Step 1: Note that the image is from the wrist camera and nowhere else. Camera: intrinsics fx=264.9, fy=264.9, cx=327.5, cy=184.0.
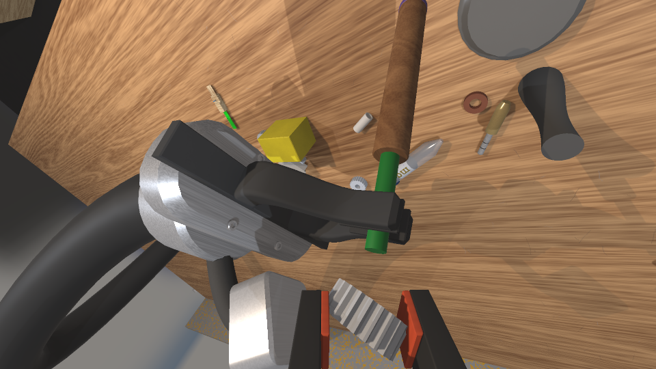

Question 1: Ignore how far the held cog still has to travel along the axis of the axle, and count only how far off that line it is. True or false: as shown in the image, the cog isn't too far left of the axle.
True
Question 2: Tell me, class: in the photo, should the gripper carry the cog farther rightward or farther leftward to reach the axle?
It should carry it farther leftward.
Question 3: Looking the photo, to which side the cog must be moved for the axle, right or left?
Left
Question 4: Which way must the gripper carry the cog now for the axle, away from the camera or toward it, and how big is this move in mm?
Away from the camera, 6.4 mm.
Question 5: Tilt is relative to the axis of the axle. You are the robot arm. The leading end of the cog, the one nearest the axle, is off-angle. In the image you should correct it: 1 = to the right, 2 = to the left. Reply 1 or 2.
2
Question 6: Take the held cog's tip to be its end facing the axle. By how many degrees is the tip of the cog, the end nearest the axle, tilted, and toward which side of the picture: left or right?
22° to the right
